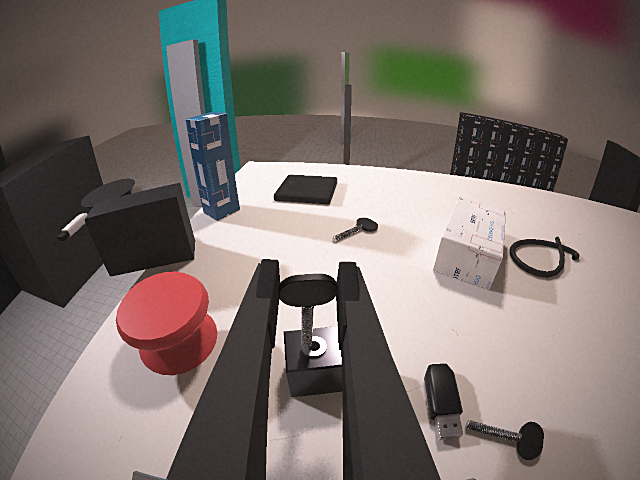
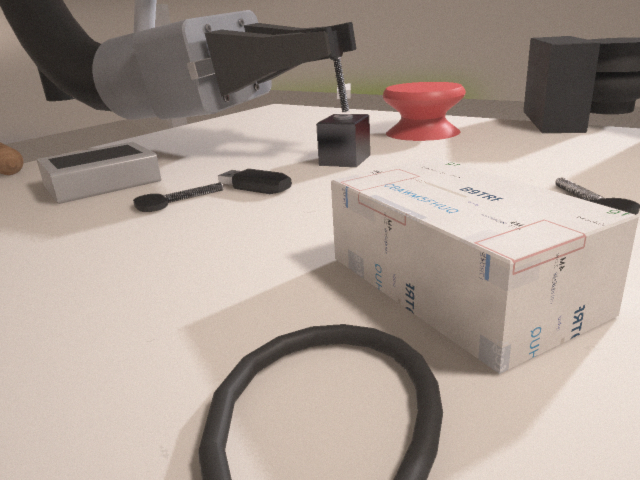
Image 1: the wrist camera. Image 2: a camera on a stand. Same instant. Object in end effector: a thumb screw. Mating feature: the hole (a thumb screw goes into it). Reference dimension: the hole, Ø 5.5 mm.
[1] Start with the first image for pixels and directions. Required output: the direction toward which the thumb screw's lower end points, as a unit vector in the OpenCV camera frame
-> [-0.05, 0.73, 0.68]
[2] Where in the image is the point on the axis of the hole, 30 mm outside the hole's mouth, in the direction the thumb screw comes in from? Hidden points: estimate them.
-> (312, 301)
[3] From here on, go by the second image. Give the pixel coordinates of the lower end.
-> (345, 111)
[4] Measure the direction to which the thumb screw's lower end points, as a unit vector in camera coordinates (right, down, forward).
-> [0.19, 0.90, 0.39]
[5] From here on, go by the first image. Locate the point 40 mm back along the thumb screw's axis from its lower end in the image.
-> (308, 288)
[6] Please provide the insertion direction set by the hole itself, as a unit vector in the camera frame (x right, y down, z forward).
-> [0.01, 0.80, 0.59]
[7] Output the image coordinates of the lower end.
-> (306, 343)
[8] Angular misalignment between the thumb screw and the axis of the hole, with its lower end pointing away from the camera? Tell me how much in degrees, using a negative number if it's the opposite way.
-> 7
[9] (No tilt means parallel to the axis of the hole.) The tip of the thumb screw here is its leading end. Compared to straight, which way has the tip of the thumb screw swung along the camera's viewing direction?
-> Away from the camera
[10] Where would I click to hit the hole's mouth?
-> (314, 345)
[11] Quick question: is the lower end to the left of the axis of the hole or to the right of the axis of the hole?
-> Left
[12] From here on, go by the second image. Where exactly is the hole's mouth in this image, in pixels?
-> (343, 115)
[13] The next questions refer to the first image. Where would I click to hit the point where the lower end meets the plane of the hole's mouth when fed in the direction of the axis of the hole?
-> (306, 345)
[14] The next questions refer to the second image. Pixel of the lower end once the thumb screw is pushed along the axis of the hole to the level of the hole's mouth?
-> (345, 114)
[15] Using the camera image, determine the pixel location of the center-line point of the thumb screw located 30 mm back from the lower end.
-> (336, 60)
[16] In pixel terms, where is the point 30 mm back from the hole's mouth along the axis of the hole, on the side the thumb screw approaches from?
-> (340, 63)
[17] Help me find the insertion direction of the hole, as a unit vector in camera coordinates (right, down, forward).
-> [0.06, 0.91, 0.40]
